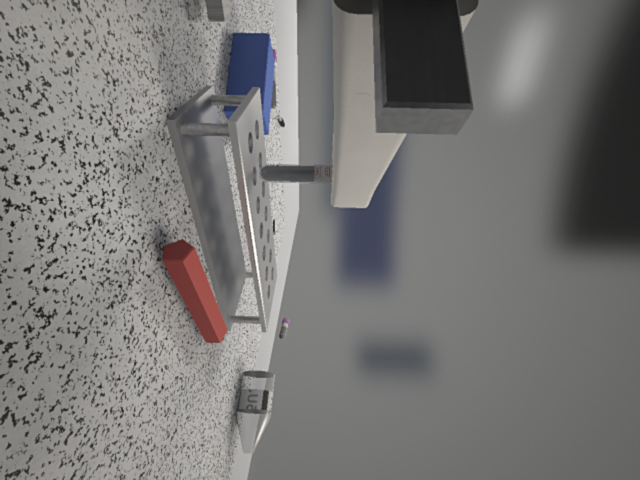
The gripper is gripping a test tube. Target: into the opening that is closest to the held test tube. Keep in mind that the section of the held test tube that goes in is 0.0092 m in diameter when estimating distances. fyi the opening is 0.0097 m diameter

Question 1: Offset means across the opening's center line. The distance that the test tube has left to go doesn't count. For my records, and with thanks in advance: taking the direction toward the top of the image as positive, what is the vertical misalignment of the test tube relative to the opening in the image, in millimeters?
+1 mm

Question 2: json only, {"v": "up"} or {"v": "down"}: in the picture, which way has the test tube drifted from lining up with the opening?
{"v": "up"}

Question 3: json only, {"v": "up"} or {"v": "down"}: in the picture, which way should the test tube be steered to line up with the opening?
{"v": "down"}
